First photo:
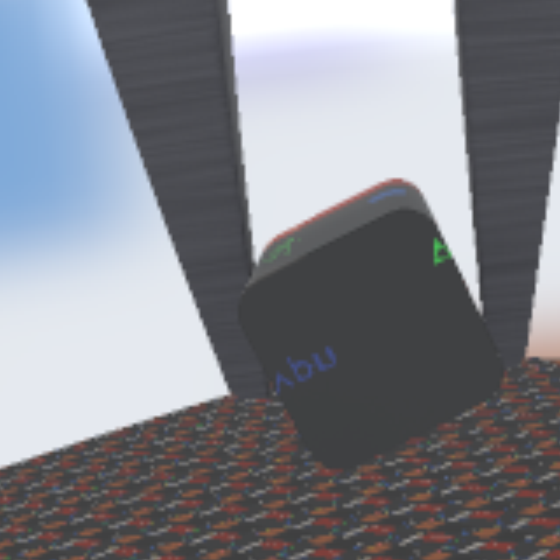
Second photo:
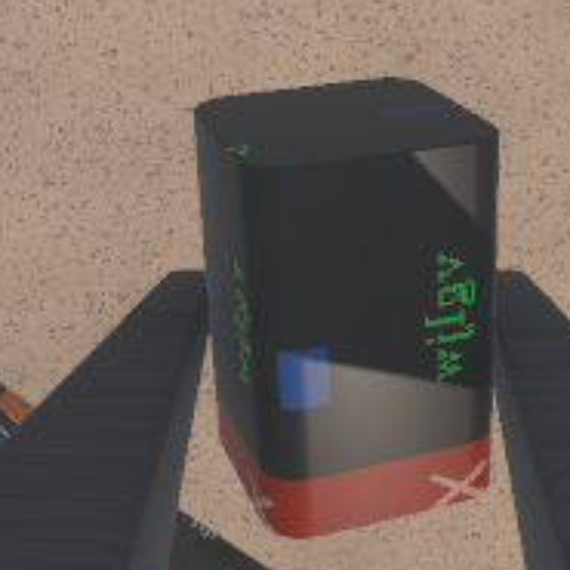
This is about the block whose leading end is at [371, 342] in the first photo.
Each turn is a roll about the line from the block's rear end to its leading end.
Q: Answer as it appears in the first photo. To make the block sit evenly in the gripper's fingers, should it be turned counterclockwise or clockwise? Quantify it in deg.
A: clockwise, 20°
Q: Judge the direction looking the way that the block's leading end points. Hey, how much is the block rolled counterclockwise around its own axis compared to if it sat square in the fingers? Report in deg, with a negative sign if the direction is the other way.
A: -20
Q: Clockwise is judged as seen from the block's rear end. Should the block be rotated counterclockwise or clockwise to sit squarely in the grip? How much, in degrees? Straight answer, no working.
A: counterclockwise, 20°
